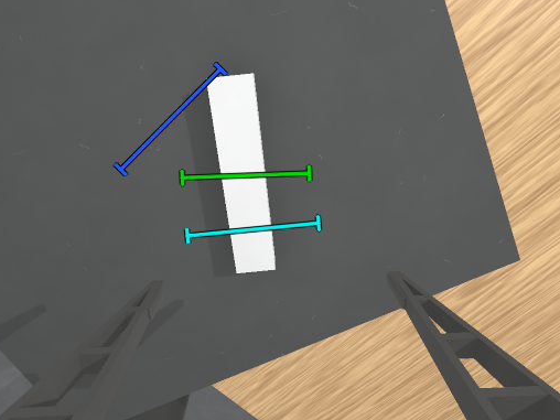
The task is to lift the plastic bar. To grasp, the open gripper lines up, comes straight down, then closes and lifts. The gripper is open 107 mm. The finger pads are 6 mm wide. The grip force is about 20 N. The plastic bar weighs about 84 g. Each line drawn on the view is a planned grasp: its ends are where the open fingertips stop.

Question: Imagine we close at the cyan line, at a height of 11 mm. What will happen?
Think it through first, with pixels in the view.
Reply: Open fingertips: (187, 235) and (318, 223)
Way in: clear.
The fingers overlap it by 8 mm from their tips.
Width at the pads: 31 mm
Once gripped, the pads press on it head-on.
Weight: about 84 g
Center of mass: (244, 179), 42 mm horizontally from the middle of where it's gripped
The pads can hold that.
Answer: It's held firmly, and lifts cleanly.
